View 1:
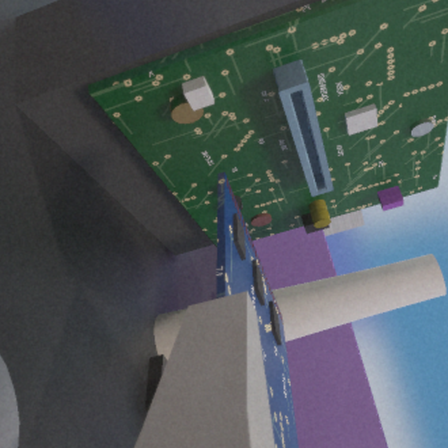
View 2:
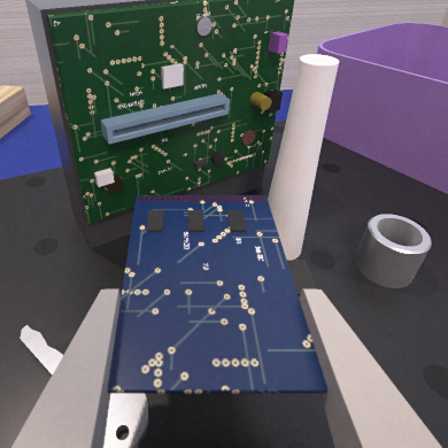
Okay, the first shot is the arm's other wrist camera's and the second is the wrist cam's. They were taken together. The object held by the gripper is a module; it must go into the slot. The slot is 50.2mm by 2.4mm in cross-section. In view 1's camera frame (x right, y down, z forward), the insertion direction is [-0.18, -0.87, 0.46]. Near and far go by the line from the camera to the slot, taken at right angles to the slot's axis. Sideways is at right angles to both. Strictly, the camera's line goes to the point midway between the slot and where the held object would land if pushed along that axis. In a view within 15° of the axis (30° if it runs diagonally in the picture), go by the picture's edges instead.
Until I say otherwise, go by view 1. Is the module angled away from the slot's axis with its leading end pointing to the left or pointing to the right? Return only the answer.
right
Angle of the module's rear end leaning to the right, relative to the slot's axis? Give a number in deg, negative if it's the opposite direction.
-3
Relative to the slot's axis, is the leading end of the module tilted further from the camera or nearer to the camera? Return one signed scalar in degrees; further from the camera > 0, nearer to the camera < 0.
28
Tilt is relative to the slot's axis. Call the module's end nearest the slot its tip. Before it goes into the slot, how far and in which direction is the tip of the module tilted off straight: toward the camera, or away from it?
28° away from the camera
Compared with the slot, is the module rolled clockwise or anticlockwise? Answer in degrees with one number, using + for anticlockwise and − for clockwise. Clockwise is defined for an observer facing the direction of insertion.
0
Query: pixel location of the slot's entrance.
(310, 149)
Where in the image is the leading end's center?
(253, 251)
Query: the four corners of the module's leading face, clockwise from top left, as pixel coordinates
(218, 175), (225, 173), (281, 314), (276, 315)
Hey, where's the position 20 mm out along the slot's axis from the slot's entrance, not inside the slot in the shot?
(330, 212)
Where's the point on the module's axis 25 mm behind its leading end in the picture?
(258, 323)
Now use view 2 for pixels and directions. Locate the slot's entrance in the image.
(173, 120)
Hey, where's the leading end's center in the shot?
(201, 196)
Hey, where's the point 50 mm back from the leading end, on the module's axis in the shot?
(211, 314)
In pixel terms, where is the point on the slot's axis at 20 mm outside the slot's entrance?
(198, 141)
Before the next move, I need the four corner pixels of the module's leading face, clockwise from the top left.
(137, 195), (264, 195), (264, 198), (138, 198)
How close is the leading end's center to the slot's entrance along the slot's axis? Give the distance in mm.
24.9 mm
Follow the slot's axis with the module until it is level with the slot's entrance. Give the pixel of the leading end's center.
(170, 165)
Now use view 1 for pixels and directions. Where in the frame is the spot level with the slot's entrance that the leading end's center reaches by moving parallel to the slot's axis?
(235, 170)
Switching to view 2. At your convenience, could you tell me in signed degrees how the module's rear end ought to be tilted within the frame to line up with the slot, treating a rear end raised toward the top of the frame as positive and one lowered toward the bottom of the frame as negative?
+23°
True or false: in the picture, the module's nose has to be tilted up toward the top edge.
False
